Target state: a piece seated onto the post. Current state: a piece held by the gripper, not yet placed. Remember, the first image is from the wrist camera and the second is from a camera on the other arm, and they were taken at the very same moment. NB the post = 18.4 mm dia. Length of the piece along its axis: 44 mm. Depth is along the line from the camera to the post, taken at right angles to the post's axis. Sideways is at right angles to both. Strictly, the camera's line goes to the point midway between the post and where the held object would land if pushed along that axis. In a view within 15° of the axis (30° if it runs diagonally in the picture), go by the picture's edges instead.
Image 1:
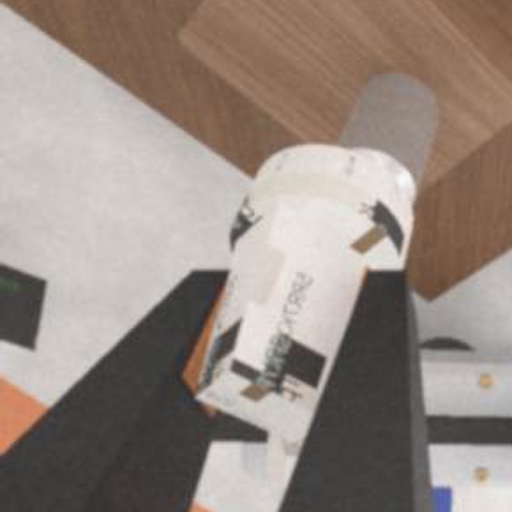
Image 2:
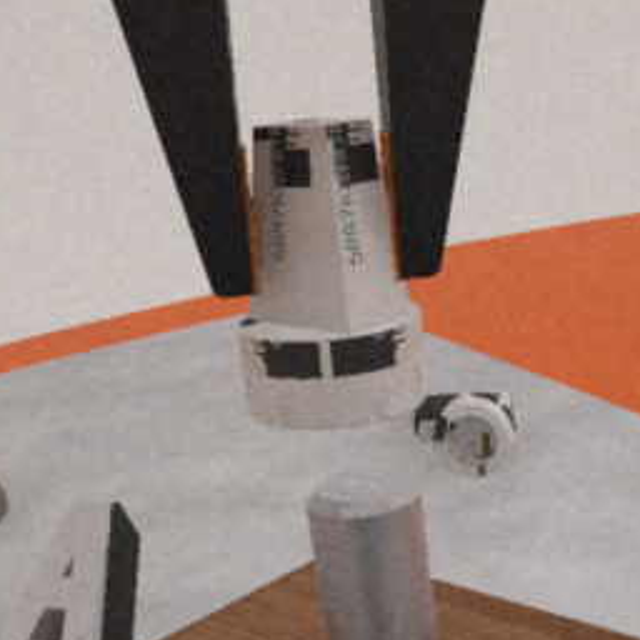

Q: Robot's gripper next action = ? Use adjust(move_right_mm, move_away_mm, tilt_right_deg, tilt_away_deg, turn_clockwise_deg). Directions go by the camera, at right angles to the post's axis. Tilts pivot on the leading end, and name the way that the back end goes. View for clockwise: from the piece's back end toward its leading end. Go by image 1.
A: adjust(4.4, 4.0, -2, 0, 0)

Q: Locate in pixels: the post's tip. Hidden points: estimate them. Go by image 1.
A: (368, 192)

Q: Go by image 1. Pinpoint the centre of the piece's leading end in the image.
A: (335, 208)

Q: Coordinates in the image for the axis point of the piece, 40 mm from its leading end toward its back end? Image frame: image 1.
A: (272, 385)

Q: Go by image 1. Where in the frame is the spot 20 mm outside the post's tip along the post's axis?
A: (342, 259)

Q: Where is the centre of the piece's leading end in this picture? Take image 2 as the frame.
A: (336, 401)

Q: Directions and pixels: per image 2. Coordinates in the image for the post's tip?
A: (361, 483)

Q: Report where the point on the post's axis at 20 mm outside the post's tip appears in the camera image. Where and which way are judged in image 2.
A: (345, 361)

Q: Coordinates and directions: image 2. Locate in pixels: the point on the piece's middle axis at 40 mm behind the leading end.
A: (313, 149)

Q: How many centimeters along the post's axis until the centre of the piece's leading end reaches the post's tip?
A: 1.23 cm

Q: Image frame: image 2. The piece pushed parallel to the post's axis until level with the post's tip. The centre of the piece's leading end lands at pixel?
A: (346, 473)

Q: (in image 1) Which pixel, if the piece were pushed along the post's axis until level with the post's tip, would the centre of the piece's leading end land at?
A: (352, 169)

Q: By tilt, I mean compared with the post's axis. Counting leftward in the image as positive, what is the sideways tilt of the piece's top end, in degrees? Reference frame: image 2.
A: -2°

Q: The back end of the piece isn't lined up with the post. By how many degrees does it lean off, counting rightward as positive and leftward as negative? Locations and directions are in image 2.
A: +2°
